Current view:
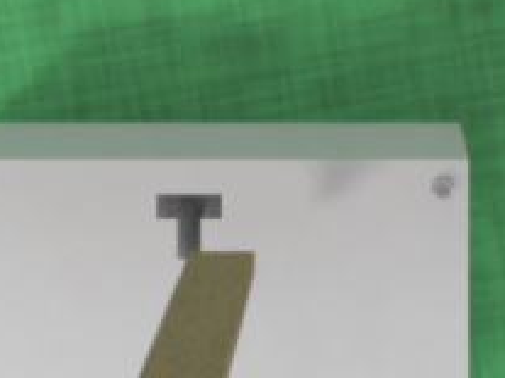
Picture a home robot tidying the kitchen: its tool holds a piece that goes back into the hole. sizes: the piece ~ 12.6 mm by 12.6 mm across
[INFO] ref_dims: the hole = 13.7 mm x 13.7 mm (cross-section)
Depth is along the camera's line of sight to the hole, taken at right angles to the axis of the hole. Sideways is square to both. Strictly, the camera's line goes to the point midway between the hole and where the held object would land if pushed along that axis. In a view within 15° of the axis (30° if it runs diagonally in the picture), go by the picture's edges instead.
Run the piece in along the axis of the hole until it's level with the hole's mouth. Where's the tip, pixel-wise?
(233, 248)

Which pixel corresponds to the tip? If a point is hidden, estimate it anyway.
(221, 284)

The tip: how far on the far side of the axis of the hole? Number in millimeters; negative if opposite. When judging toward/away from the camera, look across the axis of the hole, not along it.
1.0

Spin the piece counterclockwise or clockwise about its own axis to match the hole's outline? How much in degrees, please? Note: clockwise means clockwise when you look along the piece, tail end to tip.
0 deg

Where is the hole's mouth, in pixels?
(189, 226)
